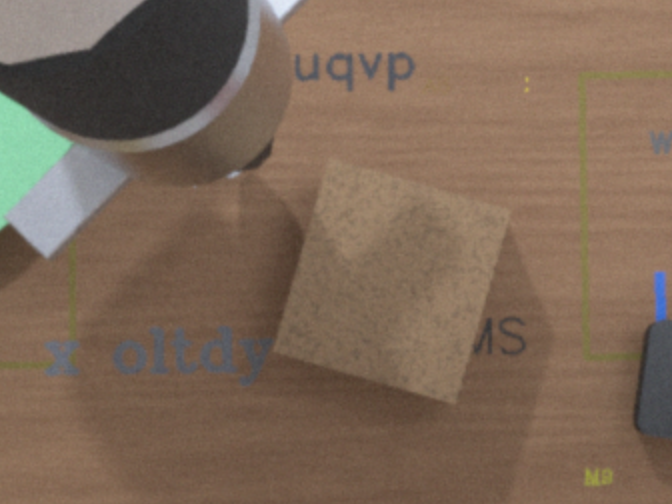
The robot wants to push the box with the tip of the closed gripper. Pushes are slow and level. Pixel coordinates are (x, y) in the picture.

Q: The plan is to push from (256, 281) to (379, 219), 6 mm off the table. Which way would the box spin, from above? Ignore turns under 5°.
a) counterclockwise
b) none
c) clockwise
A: c
